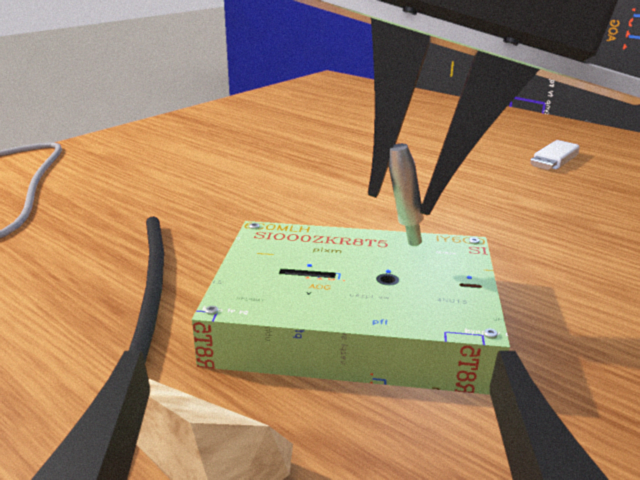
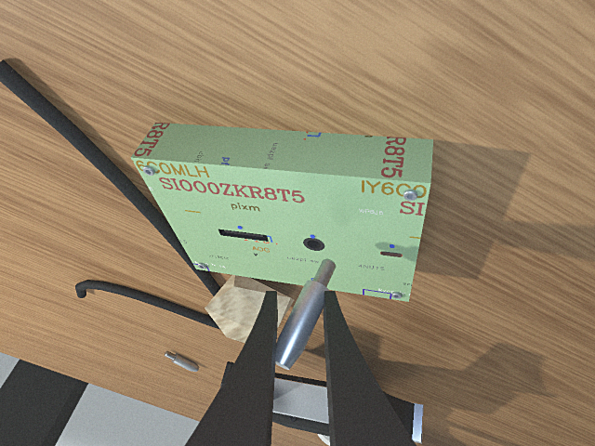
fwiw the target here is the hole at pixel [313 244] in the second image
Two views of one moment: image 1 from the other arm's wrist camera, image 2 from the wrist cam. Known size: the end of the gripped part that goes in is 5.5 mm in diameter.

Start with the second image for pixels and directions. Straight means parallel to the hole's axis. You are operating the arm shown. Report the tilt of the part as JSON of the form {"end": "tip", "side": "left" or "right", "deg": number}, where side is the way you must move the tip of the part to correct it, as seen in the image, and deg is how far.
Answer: {"end": "tip", "side": "left", "deg": 11}

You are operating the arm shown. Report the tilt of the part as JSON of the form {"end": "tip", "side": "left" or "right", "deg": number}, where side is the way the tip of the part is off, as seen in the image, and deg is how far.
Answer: {"end": "tip", "side": "right", "deg": 11}

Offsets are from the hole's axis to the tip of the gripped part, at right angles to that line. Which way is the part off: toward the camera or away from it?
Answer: Toward the camera, 9.5 mm.

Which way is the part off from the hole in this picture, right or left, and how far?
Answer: Right, 7.7 mm

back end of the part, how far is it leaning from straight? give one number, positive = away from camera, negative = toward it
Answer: +8°

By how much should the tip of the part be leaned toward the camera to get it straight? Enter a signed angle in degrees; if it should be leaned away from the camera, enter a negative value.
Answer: -8°
